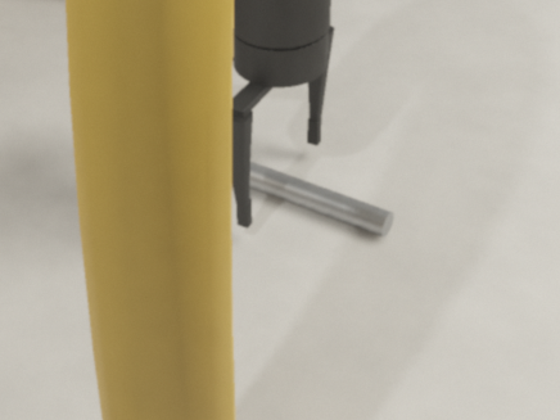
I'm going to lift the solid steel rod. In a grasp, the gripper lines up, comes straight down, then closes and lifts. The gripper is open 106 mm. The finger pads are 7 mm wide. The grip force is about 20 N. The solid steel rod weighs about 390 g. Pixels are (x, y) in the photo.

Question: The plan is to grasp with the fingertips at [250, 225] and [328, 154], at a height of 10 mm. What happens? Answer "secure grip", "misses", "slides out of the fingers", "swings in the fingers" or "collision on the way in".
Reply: secure grip
